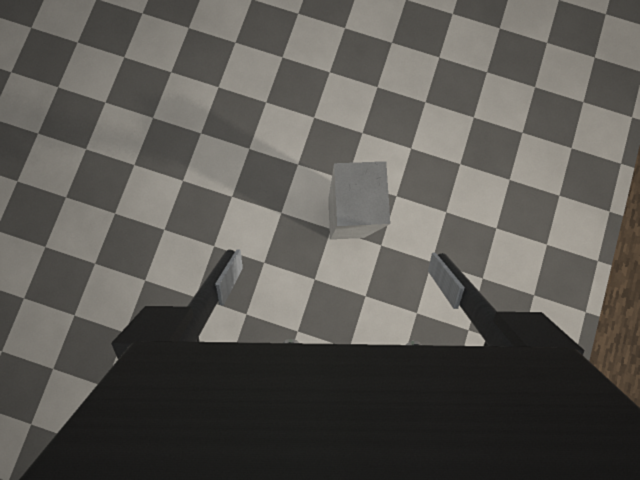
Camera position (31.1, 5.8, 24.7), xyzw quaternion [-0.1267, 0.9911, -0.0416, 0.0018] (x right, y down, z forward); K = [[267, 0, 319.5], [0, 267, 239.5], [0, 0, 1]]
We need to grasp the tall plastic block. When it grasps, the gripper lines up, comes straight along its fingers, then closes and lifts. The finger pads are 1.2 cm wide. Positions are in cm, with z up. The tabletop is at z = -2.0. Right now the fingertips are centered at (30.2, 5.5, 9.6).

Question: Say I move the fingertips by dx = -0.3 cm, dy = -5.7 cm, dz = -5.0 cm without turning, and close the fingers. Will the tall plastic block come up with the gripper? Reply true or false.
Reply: true

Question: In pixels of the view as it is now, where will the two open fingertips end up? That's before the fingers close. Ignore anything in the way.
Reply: (284, 188) and (422, 191)

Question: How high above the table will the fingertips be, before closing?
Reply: 6.6 cm

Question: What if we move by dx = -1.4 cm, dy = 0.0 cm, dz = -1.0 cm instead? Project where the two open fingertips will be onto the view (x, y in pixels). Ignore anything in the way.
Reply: (268, 264) and (444, 267)

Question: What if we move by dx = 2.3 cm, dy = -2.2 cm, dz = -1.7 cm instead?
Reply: (223, 216) and (390, 219)

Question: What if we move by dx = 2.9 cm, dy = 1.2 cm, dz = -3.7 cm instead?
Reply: (211, 265) and (363, 268)

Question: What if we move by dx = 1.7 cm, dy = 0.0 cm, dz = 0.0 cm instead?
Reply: (212, 251) and (400, 254)

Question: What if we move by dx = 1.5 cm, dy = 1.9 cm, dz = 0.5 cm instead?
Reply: (203, 285) and (399, 288)

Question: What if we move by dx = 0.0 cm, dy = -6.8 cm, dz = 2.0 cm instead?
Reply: (267, 128) and (474, 133)

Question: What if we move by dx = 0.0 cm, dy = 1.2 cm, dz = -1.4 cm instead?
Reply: (242, 278) and (415, 280)

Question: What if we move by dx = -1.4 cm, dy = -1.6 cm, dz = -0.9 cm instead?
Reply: (275, 238) and (451, 241)
